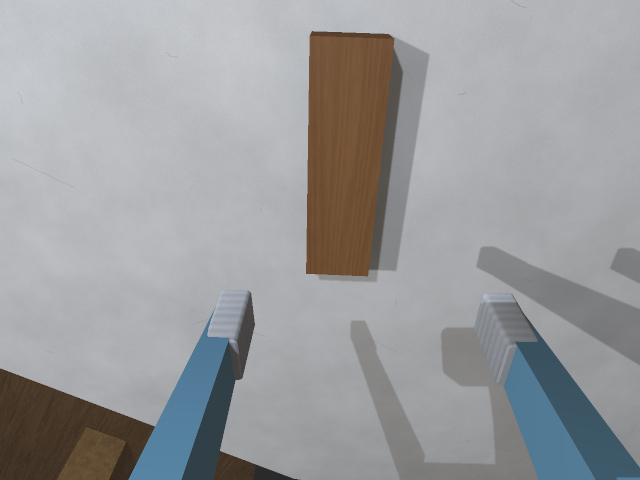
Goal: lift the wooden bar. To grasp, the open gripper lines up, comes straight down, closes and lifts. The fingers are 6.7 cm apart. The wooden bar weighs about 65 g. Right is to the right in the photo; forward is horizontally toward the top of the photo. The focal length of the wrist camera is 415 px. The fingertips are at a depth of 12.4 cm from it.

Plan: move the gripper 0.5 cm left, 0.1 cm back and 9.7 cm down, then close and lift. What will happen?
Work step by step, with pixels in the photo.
Open fingertips: (275, 182) and (409, 182)
Their height above the table: 3.3 cm
Way in: clear.
Between the pads: nothing. They close 1.0 cm short of it.
Answer: The fingers miss it, and close on air.
